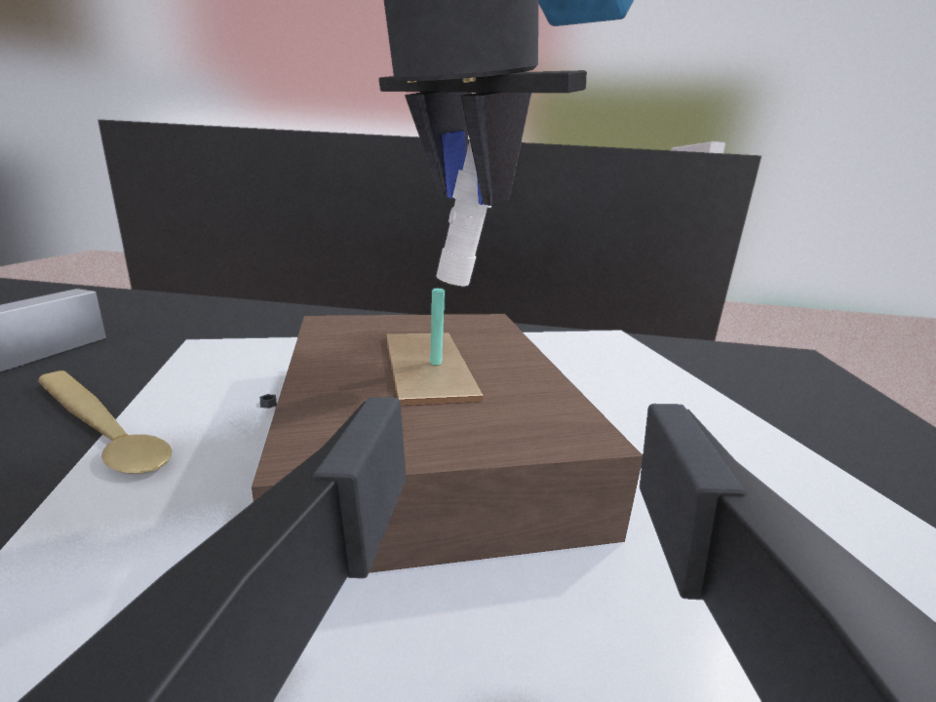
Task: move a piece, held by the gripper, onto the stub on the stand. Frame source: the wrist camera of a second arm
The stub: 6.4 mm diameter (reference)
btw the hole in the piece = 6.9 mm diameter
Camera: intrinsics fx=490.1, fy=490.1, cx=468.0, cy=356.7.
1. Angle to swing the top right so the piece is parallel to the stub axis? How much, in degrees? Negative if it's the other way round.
-11

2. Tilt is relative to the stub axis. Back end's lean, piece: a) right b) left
a

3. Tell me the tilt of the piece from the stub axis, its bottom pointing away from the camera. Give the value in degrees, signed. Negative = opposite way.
1

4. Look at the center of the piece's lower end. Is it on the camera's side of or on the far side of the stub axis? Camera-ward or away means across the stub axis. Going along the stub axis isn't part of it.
camera's side

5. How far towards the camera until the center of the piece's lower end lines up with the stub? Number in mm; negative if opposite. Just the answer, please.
-7.7

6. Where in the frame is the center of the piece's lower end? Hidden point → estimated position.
(452, 280)

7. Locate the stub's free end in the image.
(438, 289)

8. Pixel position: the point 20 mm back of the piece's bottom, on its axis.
(462, 240)

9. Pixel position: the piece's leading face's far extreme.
(452, 276)

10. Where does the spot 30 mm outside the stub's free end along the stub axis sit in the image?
(440, 229)

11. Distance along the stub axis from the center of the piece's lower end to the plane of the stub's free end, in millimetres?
6.7 mm

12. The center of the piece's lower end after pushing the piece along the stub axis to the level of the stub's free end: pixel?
(451, 293)
